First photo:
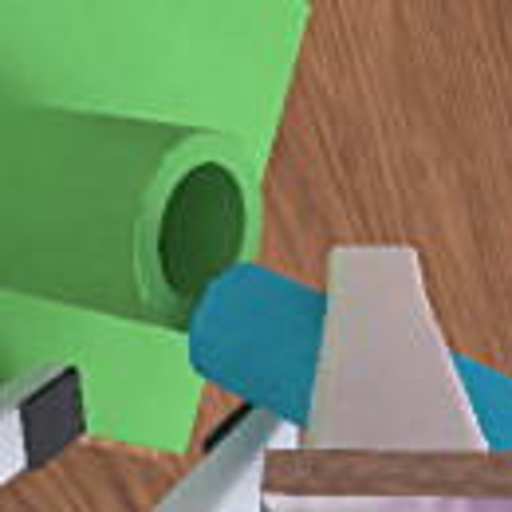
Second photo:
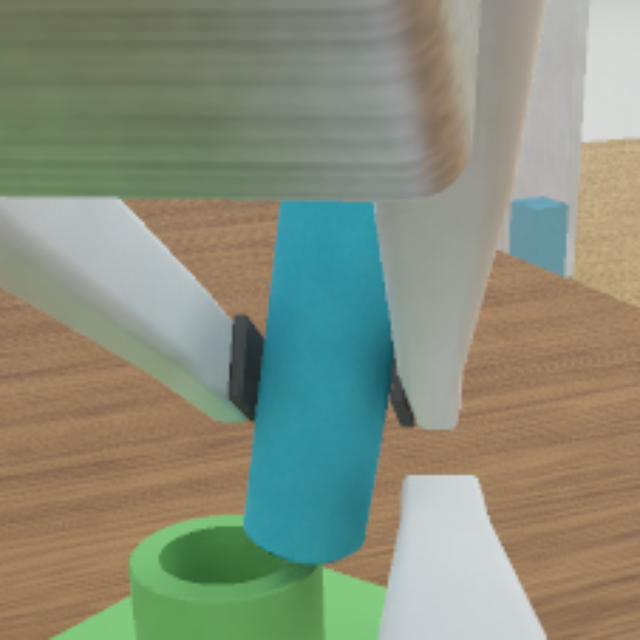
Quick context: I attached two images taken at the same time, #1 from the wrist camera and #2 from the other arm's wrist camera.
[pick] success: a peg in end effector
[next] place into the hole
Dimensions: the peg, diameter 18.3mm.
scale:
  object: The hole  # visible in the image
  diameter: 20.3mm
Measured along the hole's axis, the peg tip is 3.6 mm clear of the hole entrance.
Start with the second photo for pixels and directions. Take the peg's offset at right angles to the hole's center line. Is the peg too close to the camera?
Yes.

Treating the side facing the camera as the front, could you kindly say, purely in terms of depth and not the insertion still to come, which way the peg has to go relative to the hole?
Toward the back

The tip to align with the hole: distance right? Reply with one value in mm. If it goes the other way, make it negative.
-11.8

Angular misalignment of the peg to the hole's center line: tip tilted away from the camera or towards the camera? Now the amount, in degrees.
5.7° away

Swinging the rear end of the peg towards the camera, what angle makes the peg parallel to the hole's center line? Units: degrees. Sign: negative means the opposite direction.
-5.7

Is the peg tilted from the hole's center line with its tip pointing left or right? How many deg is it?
8.8° left

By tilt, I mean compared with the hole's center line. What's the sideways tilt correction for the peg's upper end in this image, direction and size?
Left, 8.8°
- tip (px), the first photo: (224, 318)
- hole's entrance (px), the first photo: (203, 232)
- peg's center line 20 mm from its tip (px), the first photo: (333, 370)
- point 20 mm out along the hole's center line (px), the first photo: (319, 254)
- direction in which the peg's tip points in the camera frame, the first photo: [-0.78, -0.36, 0.51]
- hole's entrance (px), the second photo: (225, 553)
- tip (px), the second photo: (303, 536)
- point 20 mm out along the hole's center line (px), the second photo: (217, 430)
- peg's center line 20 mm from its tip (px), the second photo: (320, 415)
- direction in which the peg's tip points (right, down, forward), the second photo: [-0.16, 0.84, 0.51]
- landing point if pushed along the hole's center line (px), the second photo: (304, 558)
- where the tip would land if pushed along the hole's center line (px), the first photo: (204, 313)

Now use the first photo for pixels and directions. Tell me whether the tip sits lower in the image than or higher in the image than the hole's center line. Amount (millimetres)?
11.4 mm lower
